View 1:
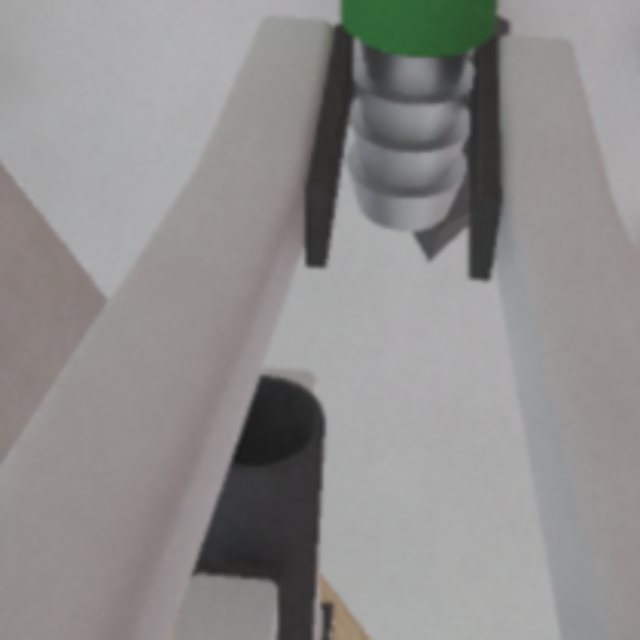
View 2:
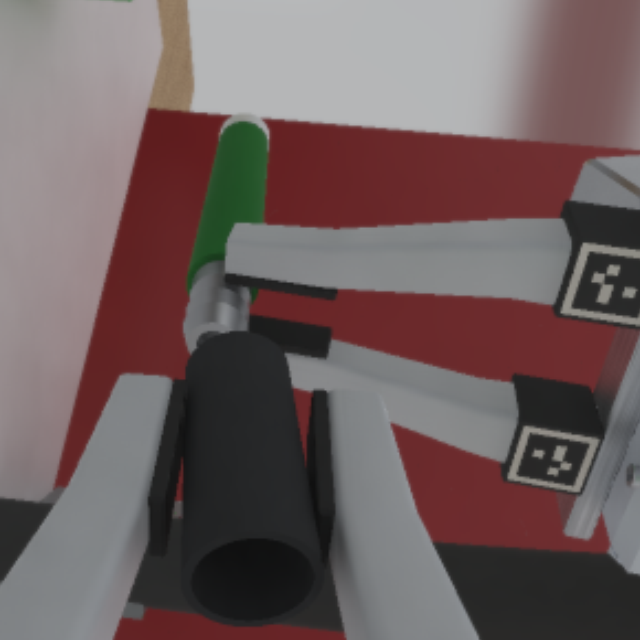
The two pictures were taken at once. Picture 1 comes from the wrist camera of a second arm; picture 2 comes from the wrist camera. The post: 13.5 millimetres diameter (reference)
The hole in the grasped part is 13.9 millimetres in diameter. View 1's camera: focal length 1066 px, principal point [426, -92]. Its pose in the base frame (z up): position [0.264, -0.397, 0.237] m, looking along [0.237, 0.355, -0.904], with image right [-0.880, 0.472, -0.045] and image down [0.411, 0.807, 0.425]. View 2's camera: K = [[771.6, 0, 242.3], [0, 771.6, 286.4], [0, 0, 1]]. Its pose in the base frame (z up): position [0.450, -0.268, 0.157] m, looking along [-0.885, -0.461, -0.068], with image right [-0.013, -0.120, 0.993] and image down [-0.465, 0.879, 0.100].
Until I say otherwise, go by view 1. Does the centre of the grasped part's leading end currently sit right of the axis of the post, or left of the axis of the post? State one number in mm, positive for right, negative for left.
-15.6
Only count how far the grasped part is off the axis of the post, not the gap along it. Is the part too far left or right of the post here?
left
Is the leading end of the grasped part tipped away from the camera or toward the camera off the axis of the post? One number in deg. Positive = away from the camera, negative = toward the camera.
6
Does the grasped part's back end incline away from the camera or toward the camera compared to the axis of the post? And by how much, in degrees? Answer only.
6 deg toward
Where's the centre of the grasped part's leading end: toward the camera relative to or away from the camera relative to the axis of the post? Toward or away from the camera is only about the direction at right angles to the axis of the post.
Toward
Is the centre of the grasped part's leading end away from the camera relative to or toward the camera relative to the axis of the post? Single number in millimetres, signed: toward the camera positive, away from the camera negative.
4.3
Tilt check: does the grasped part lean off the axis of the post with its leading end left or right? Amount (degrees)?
0 deg
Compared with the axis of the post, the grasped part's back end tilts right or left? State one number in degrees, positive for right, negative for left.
0
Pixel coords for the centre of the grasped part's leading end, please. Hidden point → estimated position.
[258, 420]
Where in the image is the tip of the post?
[403, 200]
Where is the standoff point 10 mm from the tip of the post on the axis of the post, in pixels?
[397, 270]
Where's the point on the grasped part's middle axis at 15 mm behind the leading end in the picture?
[254, 521]
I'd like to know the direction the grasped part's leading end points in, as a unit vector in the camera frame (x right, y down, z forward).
[0.07, -0.96, -0.28]
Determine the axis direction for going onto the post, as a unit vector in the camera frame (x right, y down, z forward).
[0.07, -0.92, -0.38]
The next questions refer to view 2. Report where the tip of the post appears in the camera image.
[213, 344]
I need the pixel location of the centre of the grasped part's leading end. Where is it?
[237, 373]
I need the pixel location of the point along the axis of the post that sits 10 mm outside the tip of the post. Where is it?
[208, 375]
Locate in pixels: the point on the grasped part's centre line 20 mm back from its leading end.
[243, 463]
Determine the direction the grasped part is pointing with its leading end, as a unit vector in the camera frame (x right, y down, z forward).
[-0.05, -0.51, 0.86]
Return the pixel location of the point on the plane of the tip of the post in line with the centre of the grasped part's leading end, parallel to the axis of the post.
[246, 281]
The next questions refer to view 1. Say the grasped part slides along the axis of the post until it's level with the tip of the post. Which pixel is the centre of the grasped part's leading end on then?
[261, 221]
